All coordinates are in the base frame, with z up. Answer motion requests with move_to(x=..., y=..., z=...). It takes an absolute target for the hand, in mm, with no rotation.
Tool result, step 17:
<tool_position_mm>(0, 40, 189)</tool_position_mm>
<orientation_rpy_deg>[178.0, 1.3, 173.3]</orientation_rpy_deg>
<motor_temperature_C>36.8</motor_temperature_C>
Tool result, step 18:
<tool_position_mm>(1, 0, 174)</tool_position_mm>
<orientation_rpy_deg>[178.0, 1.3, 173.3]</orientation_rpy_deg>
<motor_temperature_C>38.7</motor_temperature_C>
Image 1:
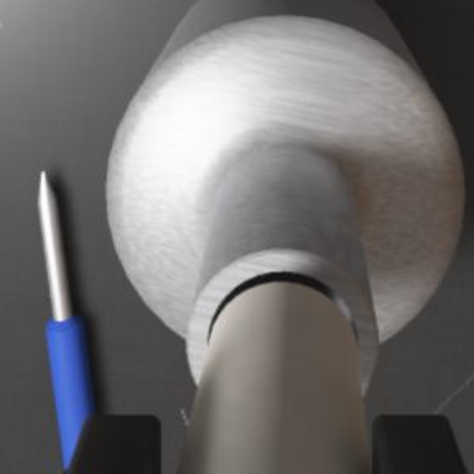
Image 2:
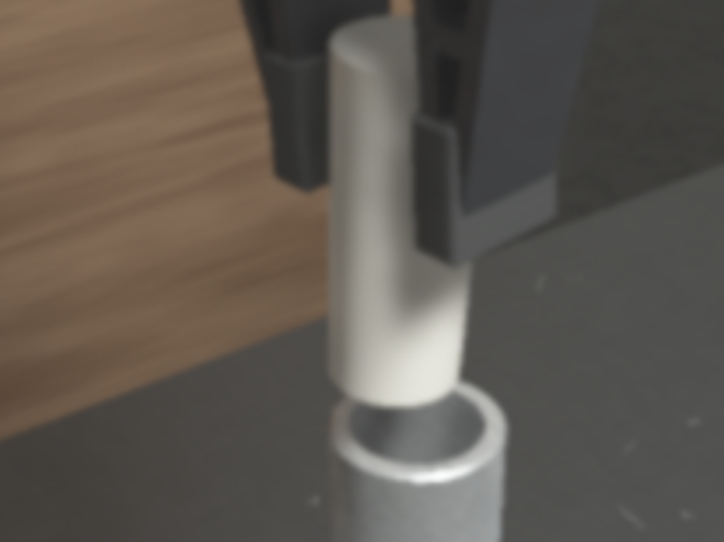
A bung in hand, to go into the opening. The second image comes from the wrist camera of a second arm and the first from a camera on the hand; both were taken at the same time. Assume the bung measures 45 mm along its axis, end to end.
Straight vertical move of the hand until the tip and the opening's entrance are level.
move_to(x=1, y=0, z=163)
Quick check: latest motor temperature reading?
38.7 C
